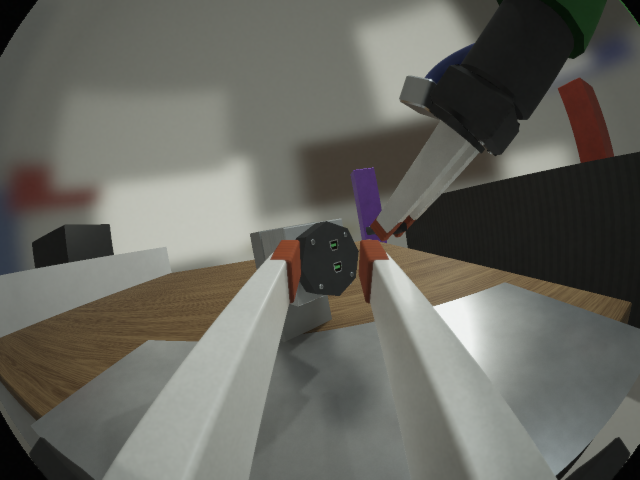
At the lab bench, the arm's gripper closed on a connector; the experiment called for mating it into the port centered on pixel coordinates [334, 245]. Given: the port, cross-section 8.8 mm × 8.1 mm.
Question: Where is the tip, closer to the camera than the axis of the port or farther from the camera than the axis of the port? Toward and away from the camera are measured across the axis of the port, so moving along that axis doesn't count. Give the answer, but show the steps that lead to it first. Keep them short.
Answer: Tip at [368, 230], port at [334, 245]
Gap along the axis ≈ 26.6 mm
Pushed straight in, it lands at [348, 233]
Its miss has a component of 15.0 px farther from the camera
Scale that way ≈ 0.74 px/mm
Offset = 15.0 / 0.74 = 20.3 mm
Answer: Farther

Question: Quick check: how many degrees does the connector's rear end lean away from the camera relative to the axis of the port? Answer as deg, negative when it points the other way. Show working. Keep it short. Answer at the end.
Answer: Tip at [368, 230]
30 mm back along its center line: [395, 227]
If it were straight, that would be at [395, 227]
The difference has a component of 0.0 px closer to the camera
At about 0.64 px/mm, that's 0.0 / 0.64 = 0.0 mm
Its rear end leans asin(0.0 / 30) = 0° that way
Answer: 0

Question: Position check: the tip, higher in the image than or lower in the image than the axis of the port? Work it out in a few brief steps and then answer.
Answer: Tip at [368, 230], port at [334, 245]
Gap along the axis ≈ 26.6 mm
Pushed straight in, it lands at [348, 233]
Its miss has a component of 10.9 px up in the image
Scale that way ≈ 1.03 px/mm
Offset = 10.9 / 1.03 = 10.6 mm
Answer: Higher
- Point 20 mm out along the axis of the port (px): [349, 244]
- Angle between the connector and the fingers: 37 deg
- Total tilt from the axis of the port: 0 deg
